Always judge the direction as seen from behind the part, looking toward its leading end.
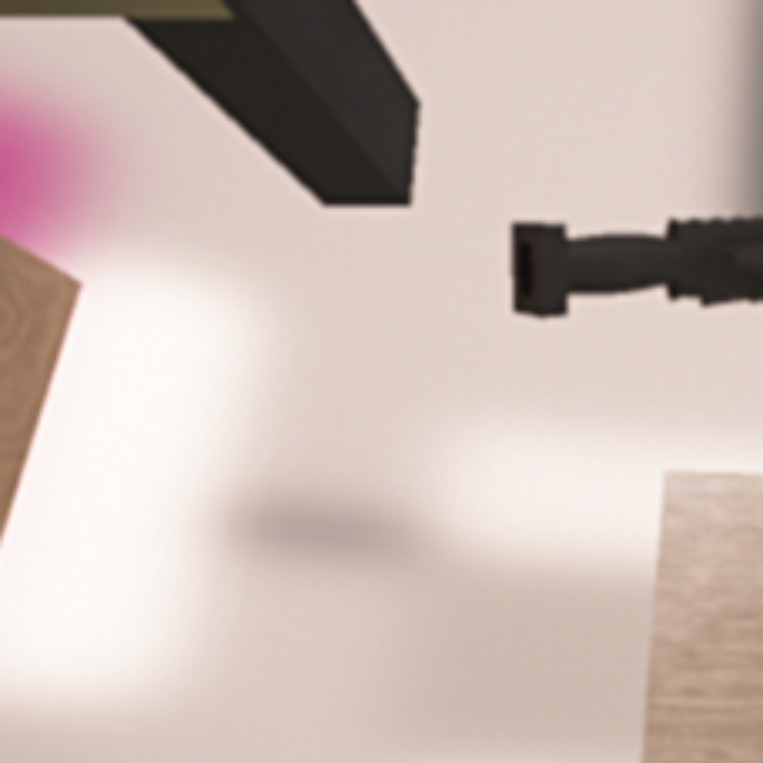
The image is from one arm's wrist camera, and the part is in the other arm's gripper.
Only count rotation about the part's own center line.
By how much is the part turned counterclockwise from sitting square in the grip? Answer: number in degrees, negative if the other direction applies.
12
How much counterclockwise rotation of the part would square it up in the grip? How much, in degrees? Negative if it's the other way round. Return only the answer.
-12
